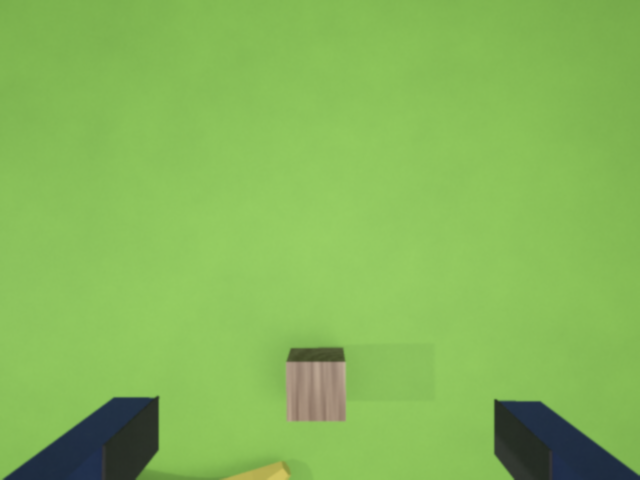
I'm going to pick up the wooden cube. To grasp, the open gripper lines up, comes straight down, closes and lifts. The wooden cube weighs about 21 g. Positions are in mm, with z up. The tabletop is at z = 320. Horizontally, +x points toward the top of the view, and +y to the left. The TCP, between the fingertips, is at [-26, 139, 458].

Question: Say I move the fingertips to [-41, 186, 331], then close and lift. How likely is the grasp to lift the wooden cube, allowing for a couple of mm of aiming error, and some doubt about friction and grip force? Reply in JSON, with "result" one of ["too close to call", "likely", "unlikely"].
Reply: {"result": "unlikely"}

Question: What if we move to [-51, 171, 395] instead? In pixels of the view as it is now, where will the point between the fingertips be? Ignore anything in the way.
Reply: [254, 424]

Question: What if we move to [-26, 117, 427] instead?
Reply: [382, 391]
